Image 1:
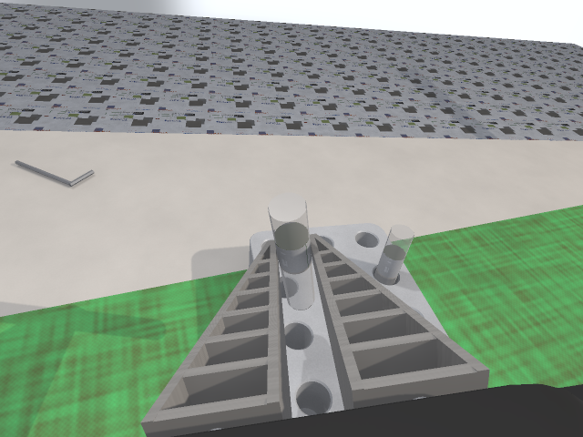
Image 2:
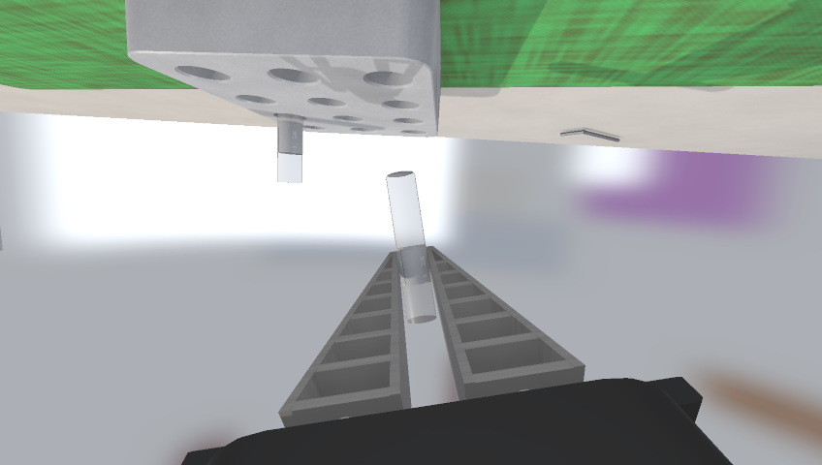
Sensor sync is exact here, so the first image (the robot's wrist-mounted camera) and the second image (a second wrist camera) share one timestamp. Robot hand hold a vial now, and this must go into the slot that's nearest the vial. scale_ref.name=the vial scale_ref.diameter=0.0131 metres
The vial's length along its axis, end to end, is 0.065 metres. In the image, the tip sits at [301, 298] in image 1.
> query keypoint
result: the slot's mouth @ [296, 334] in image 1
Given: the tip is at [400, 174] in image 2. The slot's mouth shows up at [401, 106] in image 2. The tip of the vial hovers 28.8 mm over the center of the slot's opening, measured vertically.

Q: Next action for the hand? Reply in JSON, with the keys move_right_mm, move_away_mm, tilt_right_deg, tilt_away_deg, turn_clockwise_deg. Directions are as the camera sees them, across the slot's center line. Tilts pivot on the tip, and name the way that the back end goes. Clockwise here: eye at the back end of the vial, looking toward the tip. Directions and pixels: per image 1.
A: {"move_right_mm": 1.2, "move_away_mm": -0.5, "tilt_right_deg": 9, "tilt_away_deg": 12, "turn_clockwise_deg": 0}
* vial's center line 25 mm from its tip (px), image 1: [296, 269]
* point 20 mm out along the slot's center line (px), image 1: [301, 311]
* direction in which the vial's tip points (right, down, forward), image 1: [0.09, 0.64, 0.76]
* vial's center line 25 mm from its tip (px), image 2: [408, 229]
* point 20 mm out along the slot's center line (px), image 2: [398, 153]
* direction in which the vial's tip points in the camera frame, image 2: [-0.15, -0.99, 0.02]
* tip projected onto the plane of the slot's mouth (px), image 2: [403, 106]
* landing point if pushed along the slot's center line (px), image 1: [294, 333]
